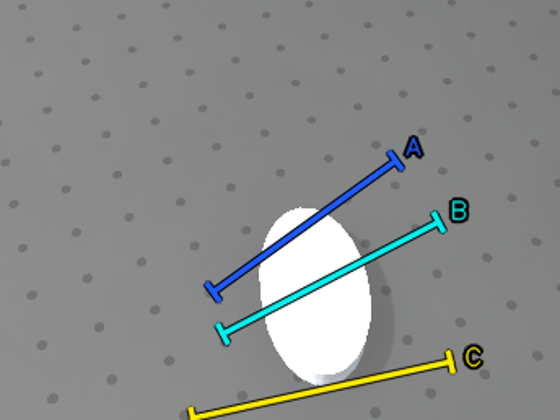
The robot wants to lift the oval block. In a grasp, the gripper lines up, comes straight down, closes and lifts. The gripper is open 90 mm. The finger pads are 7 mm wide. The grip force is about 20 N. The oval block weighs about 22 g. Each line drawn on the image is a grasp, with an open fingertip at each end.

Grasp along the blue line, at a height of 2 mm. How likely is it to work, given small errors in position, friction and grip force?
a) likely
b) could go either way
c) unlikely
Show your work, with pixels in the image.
Open fingertips: (213, 292) and (395, 160)
Way in: clear.
The fingers overlap it by 10 mm from their tips.
They meet a corner or a slope.
That's too steep for friction to hold.
Answer: c
